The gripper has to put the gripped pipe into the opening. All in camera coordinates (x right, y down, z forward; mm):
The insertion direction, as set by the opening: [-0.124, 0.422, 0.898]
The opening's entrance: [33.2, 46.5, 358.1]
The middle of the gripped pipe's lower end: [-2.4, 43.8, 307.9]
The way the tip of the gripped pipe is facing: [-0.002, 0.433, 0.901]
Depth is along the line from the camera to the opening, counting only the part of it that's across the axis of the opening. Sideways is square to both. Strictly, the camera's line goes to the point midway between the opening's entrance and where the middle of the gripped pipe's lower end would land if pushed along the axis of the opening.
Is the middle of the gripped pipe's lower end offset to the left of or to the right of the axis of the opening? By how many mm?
Left, 27 mm
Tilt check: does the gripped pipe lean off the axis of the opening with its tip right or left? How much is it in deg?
Right, 6°
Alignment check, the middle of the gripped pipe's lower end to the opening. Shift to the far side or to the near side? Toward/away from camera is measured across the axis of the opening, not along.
Far side
